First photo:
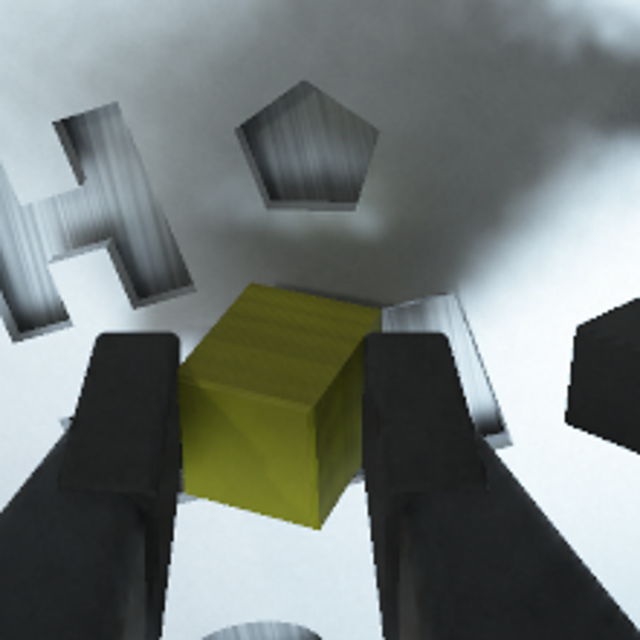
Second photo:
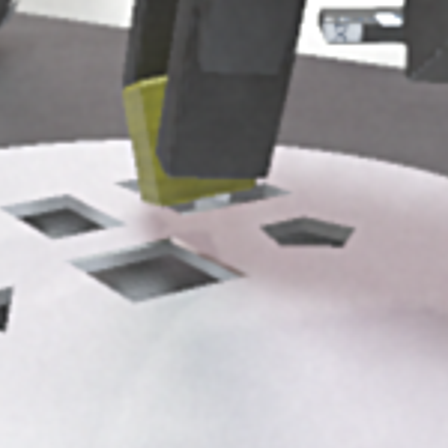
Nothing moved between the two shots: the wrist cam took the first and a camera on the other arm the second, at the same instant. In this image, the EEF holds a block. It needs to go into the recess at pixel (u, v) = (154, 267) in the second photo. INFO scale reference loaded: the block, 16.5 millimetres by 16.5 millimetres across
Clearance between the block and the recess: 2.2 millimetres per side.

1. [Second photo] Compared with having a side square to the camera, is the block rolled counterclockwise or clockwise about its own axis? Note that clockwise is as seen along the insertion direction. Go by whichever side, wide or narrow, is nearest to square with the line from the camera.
counterclockwise
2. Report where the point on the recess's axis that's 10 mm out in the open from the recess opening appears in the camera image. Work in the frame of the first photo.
(391, 431)
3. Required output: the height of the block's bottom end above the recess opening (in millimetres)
9.1 mm
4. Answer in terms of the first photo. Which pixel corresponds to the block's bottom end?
(319, 352)
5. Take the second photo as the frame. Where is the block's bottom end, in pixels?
(196, 196)
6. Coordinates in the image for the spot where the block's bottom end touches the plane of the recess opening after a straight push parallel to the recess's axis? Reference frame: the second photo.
(195, 246)
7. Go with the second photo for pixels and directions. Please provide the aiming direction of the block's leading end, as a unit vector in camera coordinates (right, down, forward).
[0.19, 0.96, 0.20]
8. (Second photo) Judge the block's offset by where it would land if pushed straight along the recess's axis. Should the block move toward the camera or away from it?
toward
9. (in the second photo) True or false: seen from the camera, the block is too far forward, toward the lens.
False
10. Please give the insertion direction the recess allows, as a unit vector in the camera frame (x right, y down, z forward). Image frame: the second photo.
[0.03, 0.90, 0.44]
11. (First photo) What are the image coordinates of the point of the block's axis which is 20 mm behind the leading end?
(245, 453)
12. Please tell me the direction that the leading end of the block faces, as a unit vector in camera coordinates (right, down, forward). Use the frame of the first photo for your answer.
[0.42, -0.43, 0.80]
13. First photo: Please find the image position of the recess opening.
(400, 390)
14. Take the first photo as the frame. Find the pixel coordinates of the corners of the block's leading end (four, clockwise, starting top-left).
(257, 284), (379, 310), (381, 420), (264, 391)
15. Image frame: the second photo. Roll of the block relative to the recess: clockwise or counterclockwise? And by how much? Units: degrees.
clockwise, 20.7 degrees
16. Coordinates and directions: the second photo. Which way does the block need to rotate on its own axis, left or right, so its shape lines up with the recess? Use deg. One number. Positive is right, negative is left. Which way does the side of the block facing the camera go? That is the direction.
+20.7
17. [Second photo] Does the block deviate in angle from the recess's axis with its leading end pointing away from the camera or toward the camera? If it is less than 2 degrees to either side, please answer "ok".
toward
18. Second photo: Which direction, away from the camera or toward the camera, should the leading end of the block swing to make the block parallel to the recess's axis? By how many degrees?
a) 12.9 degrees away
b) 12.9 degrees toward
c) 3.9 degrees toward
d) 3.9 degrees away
a
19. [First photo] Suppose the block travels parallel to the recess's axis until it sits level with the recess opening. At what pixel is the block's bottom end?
(330, 318)
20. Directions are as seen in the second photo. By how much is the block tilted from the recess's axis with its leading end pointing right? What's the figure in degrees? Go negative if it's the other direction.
+11.1
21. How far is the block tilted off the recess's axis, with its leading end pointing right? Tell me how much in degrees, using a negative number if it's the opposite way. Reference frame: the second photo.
+11.1
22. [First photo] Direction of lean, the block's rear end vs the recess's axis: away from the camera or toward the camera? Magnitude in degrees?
away, 11.0 degrees
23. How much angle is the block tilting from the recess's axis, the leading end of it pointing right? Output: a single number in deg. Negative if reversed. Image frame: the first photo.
+13.0
